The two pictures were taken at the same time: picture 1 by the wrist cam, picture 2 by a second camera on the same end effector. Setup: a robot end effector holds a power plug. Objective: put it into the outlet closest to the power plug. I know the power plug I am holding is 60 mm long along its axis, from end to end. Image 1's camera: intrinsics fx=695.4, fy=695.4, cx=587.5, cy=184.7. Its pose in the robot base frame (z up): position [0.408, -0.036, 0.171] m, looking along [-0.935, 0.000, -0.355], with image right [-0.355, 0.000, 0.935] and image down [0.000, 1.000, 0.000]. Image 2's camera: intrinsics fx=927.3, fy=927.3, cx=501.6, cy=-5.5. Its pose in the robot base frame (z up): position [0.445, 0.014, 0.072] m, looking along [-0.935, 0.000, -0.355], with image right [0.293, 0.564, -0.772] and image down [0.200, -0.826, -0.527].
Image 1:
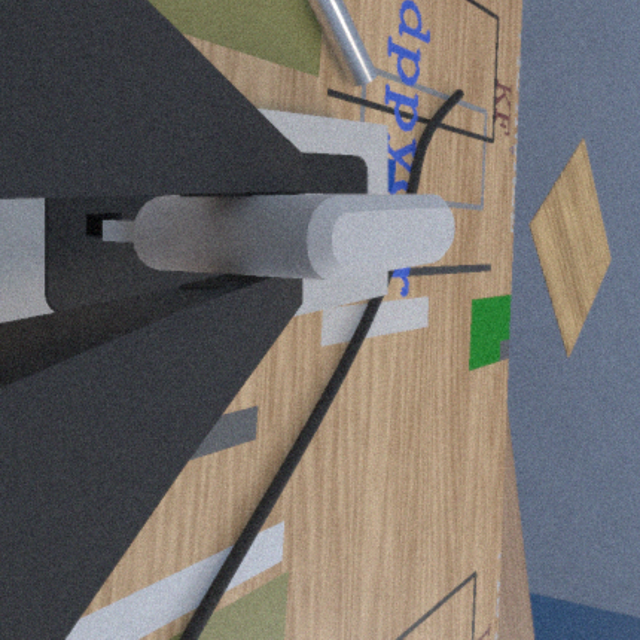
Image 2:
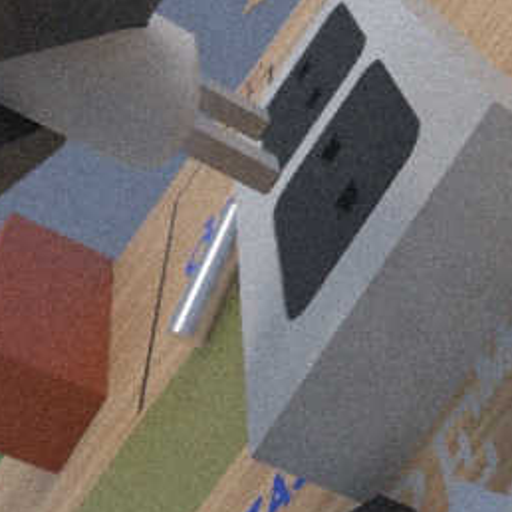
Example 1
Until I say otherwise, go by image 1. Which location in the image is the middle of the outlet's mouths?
(152, 222)
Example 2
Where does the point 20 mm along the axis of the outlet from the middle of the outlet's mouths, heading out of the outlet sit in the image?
(217, 224)
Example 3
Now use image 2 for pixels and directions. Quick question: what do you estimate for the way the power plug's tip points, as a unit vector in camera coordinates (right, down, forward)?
[0.77, 0.52, 0.36]
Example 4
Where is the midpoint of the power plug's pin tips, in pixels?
(268, 150)
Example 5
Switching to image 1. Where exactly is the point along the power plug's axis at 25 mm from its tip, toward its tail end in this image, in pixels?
(257, 229)
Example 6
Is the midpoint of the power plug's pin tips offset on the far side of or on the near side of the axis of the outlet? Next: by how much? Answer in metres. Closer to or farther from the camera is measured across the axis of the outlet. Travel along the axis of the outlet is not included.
0.0073 m to the near side
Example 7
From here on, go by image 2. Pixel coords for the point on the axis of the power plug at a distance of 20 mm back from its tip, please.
(155, 89)
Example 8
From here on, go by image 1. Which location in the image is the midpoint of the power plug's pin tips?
(168, 226)
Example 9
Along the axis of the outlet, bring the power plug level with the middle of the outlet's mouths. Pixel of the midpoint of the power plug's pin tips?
(121, 225)
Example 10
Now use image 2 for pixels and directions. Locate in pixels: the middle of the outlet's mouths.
(338, 174)
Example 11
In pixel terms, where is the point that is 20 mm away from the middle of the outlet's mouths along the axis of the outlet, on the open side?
(236, 119)
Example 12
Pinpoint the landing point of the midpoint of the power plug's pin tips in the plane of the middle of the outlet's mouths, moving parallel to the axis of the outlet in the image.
(344, 191)
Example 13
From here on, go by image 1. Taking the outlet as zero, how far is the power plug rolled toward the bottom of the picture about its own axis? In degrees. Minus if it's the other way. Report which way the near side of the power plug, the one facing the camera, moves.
0
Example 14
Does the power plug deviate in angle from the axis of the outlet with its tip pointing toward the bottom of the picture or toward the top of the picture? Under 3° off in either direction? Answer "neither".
neither
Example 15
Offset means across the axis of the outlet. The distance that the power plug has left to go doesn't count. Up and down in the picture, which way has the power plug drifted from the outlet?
Down
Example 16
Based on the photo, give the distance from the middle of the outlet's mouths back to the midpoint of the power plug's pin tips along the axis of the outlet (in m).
0.0144
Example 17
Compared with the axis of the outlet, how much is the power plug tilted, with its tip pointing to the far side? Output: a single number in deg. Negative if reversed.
0
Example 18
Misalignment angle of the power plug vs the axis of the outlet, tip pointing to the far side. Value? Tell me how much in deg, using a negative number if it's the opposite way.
0
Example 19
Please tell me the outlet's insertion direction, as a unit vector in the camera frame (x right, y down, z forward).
[-0.93, 0.00, 0.35]
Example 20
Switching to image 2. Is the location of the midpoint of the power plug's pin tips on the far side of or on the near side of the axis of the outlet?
Near side
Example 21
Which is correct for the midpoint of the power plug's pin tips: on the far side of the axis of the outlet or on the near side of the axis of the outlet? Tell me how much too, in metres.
0.0071 m to the near side
